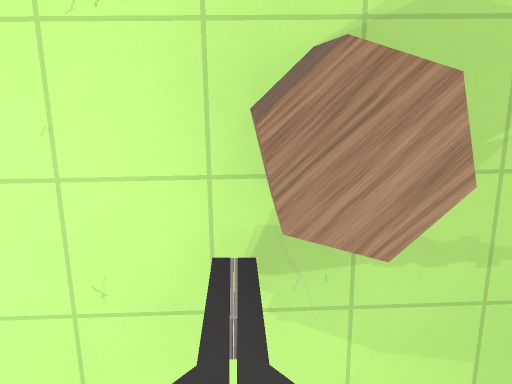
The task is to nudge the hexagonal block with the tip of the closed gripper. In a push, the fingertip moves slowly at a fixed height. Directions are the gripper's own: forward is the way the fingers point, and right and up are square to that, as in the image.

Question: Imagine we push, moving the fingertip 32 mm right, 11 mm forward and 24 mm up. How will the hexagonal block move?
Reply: It slides, and turns counterclockwise by about 20° (seen from above).

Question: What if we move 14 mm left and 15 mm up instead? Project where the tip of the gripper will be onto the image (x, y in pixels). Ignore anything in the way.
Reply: (181, 243)

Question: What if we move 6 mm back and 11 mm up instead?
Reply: (234, 267)
